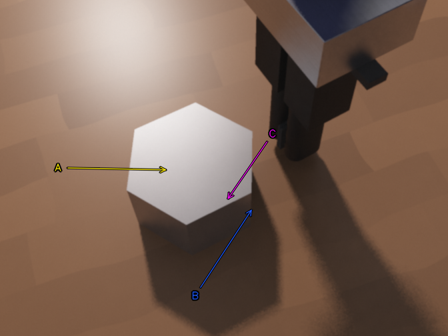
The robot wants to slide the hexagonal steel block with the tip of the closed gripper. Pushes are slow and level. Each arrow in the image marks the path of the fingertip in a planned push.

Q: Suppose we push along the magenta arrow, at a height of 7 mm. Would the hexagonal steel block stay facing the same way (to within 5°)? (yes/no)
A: no
